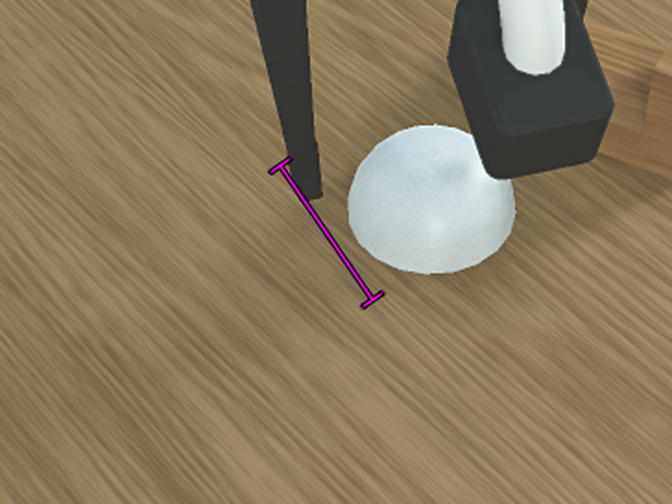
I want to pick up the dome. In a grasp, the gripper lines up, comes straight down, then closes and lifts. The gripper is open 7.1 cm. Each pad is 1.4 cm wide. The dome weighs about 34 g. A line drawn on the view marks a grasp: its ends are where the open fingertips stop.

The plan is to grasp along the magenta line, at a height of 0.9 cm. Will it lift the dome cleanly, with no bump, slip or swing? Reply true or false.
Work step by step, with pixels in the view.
Open fingertips: (280, 165) and (372, 299)
Way in: clear.
Between the pads: nothing. They close 0.5 cm to the side of it.
Answer: false
